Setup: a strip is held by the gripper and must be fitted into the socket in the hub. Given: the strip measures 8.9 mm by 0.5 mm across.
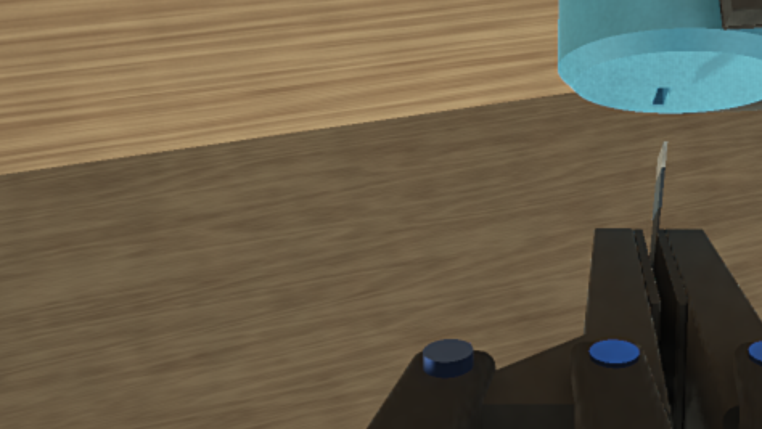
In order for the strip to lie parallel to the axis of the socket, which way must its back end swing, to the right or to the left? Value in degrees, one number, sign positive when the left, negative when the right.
-6.1
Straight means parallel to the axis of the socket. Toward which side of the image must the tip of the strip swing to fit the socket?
Left
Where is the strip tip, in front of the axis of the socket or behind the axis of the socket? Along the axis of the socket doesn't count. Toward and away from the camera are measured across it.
In front
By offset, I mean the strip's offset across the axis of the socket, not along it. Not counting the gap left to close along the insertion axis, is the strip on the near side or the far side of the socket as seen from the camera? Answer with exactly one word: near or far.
near
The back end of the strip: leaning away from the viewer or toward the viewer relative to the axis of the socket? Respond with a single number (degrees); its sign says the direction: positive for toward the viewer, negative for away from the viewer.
5.4
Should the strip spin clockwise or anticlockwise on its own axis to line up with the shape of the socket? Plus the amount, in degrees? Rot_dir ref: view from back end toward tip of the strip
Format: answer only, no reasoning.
0.0°
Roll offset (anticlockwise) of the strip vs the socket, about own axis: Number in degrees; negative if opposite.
0.0
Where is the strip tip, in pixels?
[662, 150]
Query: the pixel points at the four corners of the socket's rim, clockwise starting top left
[658, 88], [670, 88], [663, 106], [652, 105]
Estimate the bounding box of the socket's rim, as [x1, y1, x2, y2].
[652, 88, 670, 106]
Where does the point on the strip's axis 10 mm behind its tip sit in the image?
[656, 214]
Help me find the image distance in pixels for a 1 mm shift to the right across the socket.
6.3
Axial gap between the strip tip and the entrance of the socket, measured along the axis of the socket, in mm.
9.0 mm
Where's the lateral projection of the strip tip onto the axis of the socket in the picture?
[662, 152]
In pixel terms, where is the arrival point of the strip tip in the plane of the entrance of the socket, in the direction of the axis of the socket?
[661, 93]
